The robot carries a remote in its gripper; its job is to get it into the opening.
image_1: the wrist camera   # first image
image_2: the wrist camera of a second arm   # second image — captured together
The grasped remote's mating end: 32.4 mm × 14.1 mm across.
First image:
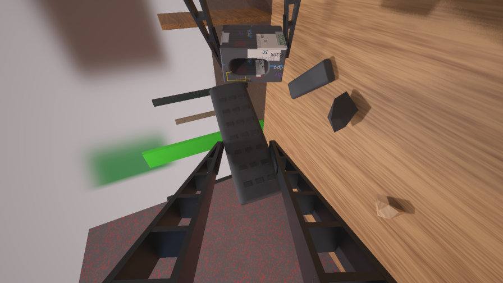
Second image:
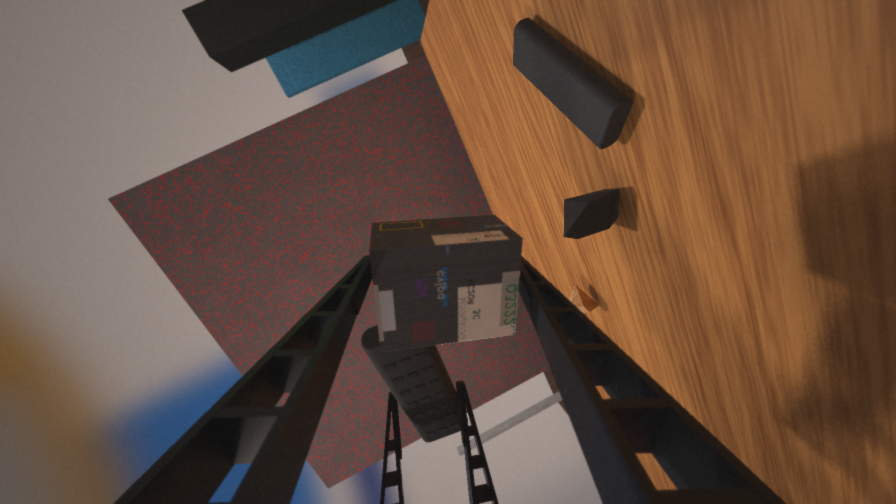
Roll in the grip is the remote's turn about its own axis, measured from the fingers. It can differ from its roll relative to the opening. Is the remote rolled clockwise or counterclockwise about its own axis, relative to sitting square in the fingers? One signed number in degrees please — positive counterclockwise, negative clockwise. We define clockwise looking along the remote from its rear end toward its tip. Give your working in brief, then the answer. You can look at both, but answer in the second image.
Across its tip, its midline runs from [361, 340] to [421, 318]
Square in the fingers, that would run from [361, 339] to [421, 319]
So it's rolled about 2° clockwise
Final answer: -2
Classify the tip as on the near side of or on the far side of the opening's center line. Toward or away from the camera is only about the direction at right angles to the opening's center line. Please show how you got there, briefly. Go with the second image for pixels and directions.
The second image: tip at [391, 329], opening at [435, 322]
The first image: tip at [227, 88], opening at [249, 67]
Let g be the gap along the axis, d the offset away from the second image's camera, and s the offset to the right in the second image
s ≈ -20.5 mm
In the second image it looks 2.4 mm out along the axis: 0.82 g - 0.57 d - 0.05 s = 2.4
In the first image it looks 17.2 mm out along the axis: 0.53 g + 0.85 d - 0.01 s = 17.2
Solving: g = 10.9 mm, d = 13.2 mm
Final answer: far side
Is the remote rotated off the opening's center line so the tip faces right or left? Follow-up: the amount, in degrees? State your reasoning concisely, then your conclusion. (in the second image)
Tip at [391, 329]
50 mm back along its center line: [422, 385]
If it were straight, that would be at [399, 405]
The difference has a component of 24.3 px right
At about 1.8 px/mm, that's 24.3 / 1.8 = 13.5 mm
Its rear end leans asin(13.5 / 50) = 16° that way, so its tip points left
Final answer: left, 16°
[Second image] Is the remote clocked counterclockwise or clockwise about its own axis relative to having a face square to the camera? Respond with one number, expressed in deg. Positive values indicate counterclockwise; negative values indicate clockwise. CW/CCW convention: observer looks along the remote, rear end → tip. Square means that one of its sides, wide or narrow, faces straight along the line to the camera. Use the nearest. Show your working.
Across its tip, its midline runs from [361, 340] to [421, 318]
Square to the camera, that would run from [362, 346] to [419, 313]
So it's rolled about 16° counterclockwise
Final answer: 16
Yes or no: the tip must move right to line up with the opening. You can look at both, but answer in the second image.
yes
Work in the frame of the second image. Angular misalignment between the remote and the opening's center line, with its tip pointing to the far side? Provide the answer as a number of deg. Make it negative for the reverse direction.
-11
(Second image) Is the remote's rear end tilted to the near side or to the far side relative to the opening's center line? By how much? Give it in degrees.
far side, 11°
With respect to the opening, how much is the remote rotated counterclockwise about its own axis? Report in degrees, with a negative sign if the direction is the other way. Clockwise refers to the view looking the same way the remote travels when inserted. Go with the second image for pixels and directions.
0
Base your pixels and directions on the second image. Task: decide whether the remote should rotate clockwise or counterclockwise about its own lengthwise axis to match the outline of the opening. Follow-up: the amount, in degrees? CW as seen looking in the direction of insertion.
0°
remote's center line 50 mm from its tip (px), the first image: [242, 136]
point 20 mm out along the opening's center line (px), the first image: [249, 81]
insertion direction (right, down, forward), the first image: [-0.02, -0.81, 0.58]
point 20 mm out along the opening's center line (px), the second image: [436, 358]
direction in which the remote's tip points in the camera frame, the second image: [-0.25, -0.78, -0.57]
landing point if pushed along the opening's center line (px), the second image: [389, 310]
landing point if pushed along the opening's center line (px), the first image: [228, 81]
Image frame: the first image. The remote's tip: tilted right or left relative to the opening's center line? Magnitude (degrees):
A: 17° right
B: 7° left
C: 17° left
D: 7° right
C
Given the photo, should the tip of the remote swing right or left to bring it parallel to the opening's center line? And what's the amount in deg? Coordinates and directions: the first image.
right, 17°
